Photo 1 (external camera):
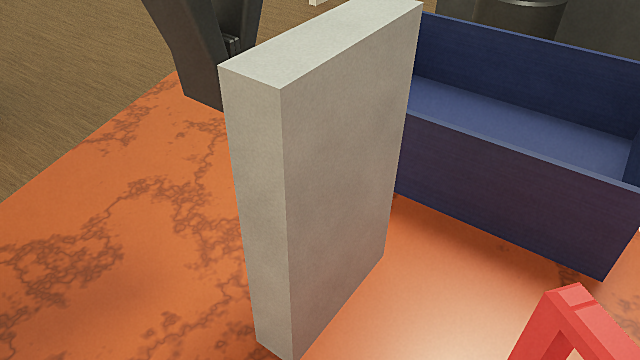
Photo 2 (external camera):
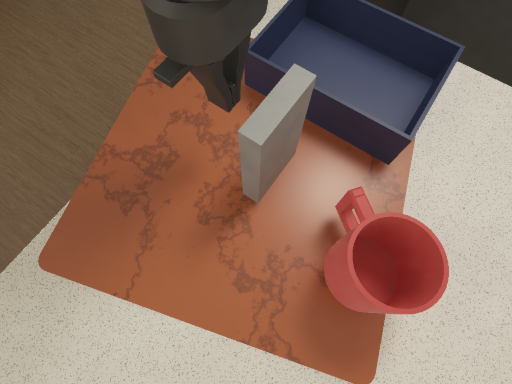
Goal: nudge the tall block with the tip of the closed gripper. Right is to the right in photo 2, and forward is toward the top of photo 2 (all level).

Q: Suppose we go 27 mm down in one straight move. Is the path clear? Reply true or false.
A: true
